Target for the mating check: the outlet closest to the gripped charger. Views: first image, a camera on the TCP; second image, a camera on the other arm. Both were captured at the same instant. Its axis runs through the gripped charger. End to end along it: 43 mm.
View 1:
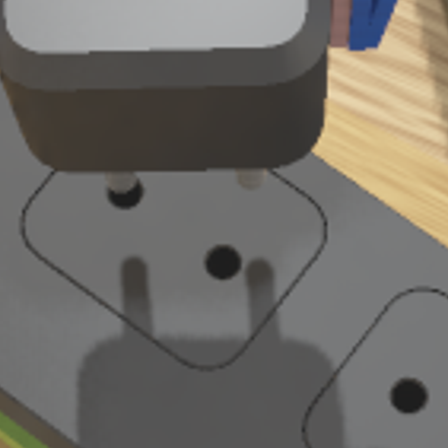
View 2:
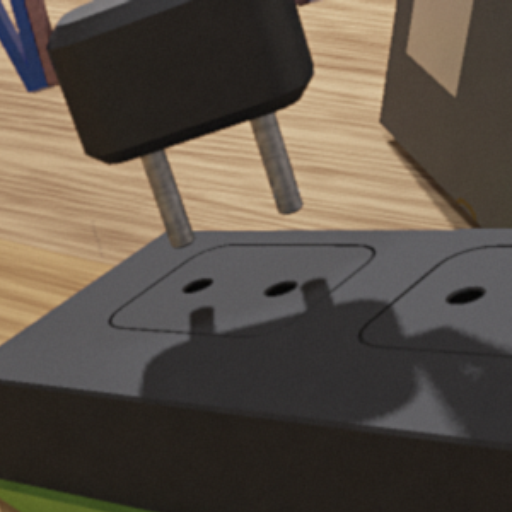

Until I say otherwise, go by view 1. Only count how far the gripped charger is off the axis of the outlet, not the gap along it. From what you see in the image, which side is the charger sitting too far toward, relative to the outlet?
The right
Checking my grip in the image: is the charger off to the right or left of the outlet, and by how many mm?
Right, 2.7 mm
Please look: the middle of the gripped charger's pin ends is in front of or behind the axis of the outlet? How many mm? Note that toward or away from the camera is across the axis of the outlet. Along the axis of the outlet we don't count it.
2.6 mm behind
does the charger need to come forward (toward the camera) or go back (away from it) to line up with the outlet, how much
forward, 2.6 mm
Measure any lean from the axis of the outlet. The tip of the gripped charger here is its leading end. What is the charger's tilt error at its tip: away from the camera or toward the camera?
The tip is off by 2° toward the camera.
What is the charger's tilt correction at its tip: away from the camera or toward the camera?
The tip needs 2° away from the camera.
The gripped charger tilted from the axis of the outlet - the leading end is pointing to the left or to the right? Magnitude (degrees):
1 degree right
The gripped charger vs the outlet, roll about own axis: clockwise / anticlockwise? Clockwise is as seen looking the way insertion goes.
anticlockwise
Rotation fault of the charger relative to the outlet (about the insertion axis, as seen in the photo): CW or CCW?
CCW
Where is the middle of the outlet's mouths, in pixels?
[173, 226]
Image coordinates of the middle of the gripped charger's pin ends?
[186, 179]
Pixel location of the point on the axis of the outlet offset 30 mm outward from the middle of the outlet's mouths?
[159, 123]
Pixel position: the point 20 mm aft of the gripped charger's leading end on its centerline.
[173, 101]
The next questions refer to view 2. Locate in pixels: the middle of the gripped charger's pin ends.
[237, 227]
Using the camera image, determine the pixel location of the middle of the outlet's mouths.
[237, 287]
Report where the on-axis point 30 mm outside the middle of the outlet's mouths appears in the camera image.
[187, 122]
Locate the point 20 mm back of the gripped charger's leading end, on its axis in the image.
[200, 117]
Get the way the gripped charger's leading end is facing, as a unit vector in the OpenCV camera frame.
[0.36, 0.85, 0.39]
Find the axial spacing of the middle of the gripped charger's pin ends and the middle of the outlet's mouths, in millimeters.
9.3
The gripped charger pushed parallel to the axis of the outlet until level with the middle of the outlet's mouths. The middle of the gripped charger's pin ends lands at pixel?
[252, 277]
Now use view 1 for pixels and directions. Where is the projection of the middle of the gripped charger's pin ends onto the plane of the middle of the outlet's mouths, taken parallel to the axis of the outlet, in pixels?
[189, 208]
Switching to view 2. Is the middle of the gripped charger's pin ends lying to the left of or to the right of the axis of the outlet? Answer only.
right
